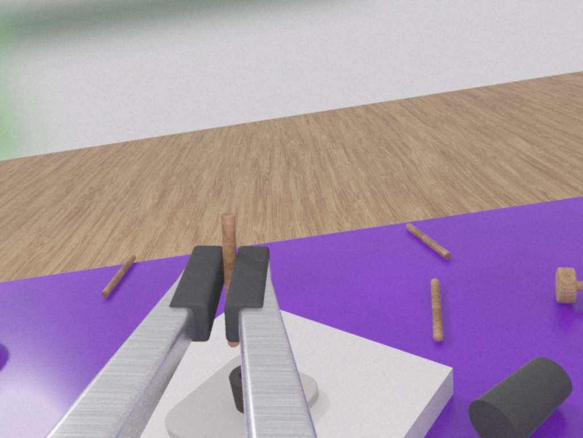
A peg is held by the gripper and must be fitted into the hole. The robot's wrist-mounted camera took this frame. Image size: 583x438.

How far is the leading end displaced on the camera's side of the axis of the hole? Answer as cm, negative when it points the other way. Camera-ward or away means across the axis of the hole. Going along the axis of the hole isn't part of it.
-0.05
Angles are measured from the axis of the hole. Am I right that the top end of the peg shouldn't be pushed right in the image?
Yes
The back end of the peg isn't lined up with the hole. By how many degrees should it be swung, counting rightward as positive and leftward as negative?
-8°
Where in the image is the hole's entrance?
(245, 374)
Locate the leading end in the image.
(233, 346)
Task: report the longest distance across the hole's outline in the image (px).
13
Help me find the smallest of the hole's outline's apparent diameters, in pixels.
8
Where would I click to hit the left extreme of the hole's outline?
(239, 376)
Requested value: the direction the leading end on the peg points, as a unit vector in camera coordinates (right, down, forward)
[0.00, 0.92, 0.38]
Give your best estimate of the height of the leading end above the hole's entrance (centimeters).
1.23
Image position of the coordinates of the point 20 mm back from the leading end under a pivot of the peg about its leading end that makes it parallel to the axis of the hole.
(222, 296)
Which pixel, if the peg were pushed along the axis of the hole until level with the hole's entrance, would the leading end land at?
(240, 374)
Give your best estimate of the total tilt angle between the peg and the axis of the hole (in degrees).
9
